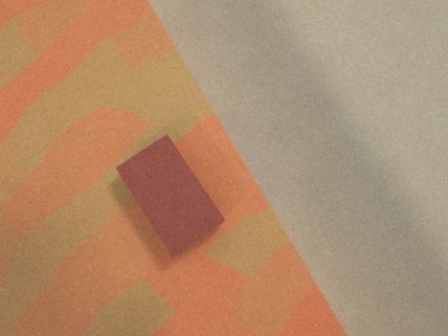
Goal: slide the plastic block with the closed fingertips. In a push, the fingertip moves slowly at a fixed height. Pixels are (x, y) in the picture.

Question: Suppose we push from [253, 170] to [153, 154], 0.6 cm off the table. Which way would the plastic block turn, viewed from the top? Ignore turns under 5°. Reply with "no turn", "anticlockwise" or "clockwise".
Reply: anticlockwise
